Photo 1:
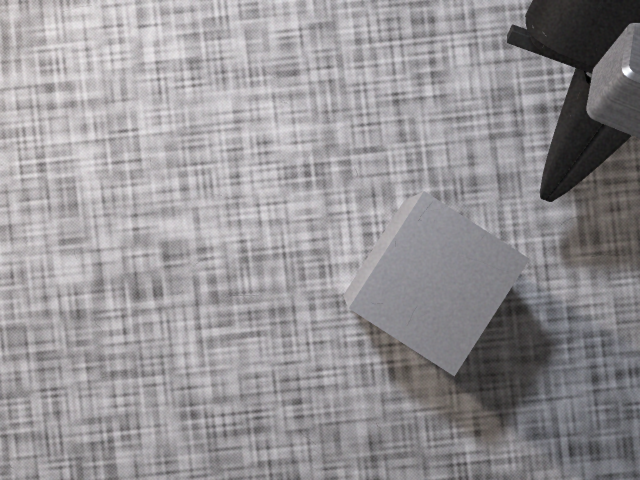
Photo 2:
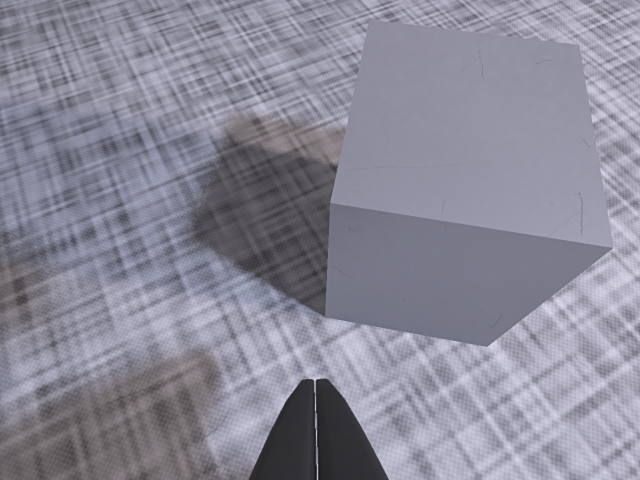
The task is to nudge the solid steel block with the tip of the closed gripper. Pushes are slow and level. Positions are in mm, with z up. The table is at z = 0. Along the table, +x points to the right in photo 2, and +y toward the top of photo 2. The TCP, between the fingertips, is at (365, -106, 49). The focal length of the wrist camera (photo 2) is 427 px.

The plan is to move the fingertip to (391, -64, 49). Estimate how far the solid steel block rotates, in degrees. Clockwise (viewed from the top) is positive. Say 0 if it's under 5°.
0

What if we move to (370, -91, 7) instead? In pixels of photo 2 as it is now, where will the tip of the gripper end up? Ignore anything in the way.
(331, 364)

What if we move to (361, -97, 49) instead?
(299, 349)

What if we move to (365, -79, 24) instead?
(315, 310)
